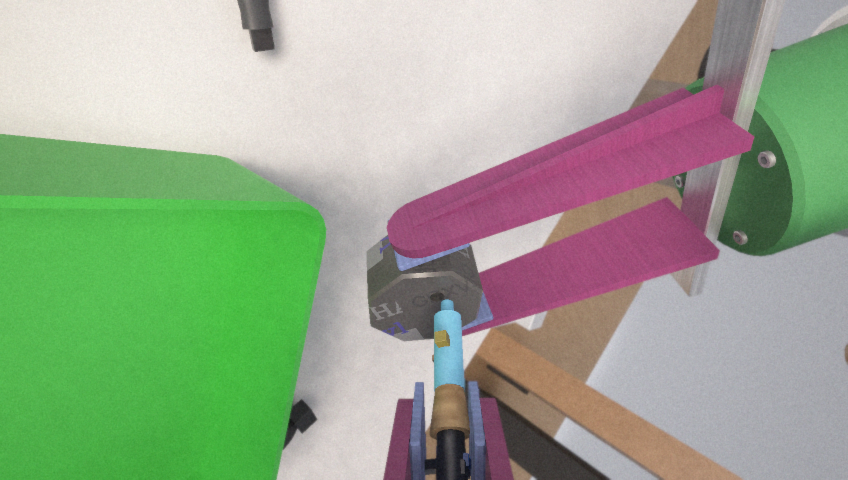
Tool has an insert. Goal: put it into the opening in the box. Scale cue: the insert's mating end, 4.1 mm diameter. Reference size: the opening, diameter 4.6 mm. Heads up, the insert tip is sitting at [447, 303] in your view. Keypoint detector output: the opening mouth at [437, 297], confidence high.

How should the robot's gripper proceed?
Tilt the insert's rear end 7.3° right, pivoting on its tip. Move the insert 2.8 mm left. Then push it straight in.
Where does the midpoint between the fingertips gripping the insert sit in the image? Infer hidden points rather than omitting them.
[446, 418]
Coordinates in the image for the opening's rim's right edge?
[444, 295]
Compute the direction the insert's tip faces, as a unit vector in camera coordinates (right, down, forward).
[0.01, -0.73, 0.69]
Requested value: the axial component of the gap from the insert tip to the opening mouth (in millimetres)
2.8
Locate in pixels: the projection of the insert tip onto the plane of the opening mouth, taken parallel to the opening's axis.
[445, 295]
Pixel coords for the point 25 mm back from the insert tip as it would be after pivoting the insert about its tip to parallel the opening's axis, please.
[460, 376]
